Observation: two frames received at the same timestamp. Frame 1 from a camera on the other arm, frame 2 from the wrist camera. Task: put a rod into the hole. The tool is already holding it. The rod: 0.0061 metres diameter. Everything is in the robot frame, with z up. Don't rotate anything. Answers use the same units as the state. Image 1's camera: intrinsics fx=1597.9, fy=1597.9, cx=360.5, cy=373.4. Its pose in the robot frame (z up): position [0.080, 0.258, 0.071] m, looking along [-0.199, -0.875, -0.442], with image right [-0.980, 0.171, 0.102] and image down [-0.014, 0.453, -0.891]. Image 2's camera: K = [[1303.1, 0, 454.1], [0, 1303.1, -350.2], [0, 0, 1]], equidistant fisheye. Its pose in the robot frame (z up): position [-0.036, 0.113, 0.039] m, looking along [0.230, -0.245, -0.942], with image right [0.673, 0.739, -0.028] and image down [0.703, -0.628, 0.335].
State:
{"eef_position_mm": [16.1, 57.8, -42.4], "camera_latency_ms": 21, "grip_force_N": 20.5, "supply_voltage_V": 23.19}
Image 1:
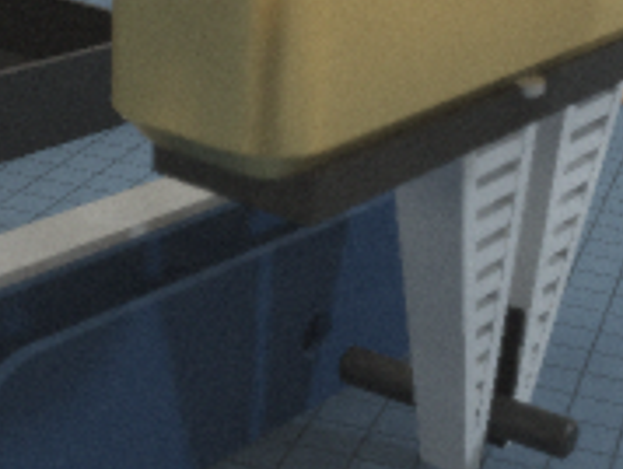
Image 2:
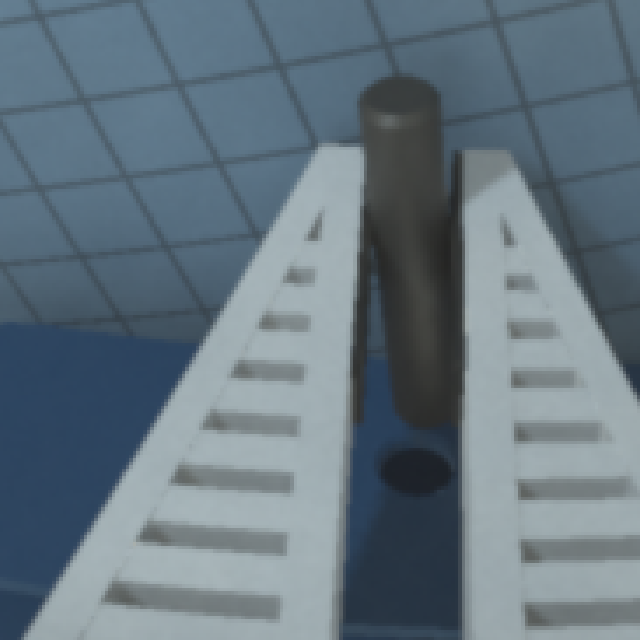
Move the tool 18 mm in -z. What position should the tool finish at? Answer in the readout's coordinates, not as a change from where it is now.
[16.1, 57.8, -60.4]
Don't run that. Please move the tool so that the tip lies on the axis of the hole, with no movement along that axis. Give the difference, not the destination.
[-0.5, -0.5, 2.4]
